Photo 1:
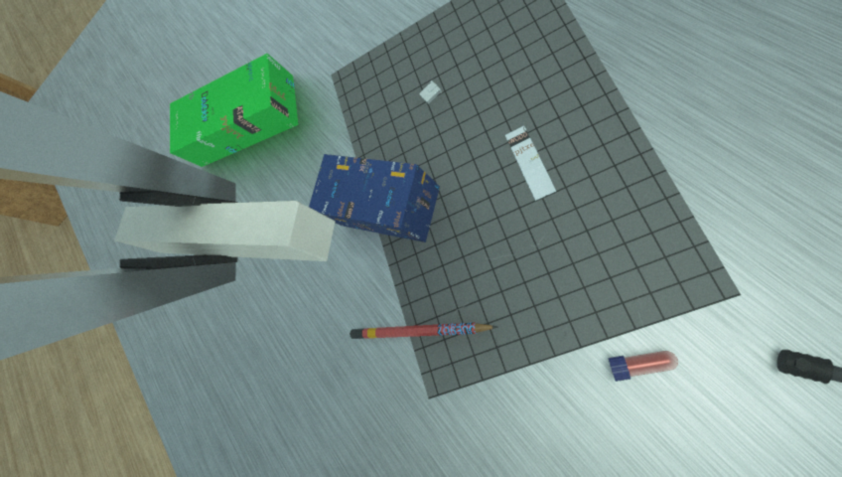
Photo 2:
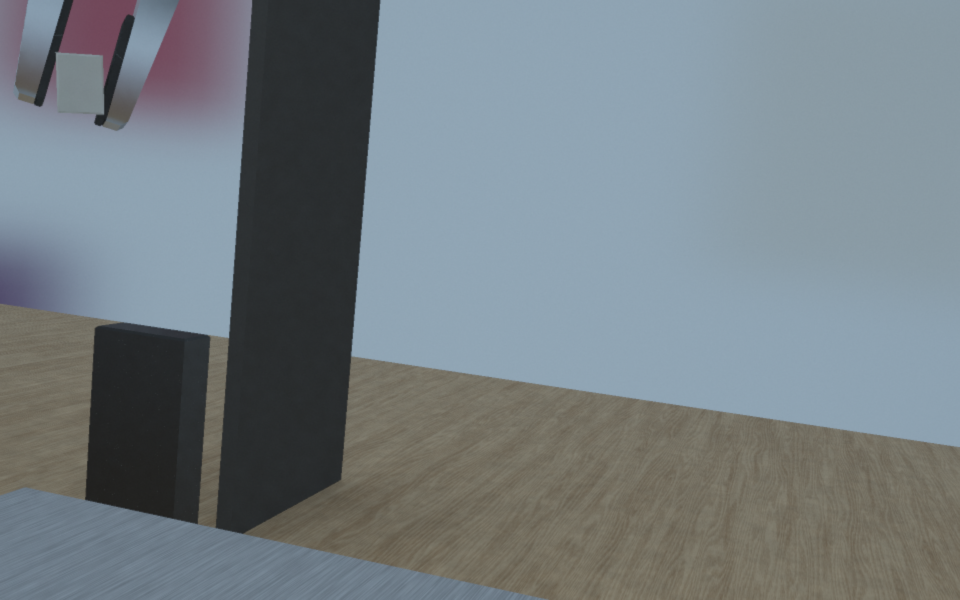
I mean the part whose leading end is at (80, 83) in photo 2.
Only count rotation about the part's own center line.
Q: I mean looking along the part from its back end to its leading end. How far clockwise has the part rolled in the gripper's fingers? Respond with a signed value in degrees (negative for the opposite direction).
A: 16.7
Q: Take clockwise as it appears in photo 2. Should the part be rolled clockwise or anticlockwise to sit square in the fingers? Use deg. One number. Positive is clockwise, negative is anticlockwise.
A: 16.7
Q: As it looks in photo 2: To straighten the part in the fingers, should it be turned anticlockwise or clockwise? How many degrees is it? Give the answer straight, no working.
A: 16.7° clockwise
